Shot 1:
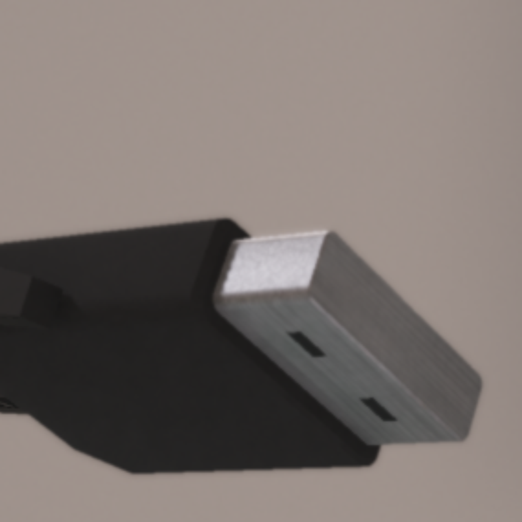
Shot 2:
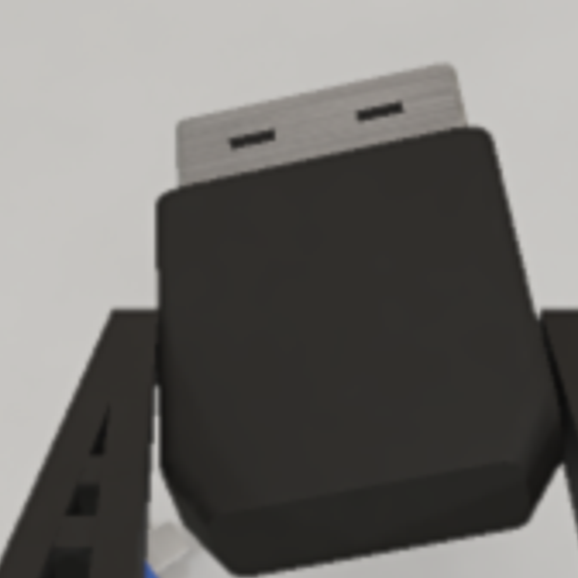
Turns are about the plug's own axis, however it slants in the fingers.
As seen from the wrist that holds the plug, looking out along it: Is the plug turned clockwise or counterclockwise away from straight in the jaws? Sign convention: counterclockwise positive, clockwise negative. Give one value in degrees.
14

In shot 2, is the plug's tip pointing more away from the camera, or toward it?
away

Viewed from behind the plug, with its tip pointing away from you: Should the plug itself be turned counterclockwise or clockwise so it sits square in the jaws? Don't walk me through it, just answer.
clockwise

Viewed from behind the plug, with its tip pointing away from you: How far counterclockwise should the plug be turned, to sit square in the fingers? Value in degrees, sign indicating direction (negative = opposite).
-14
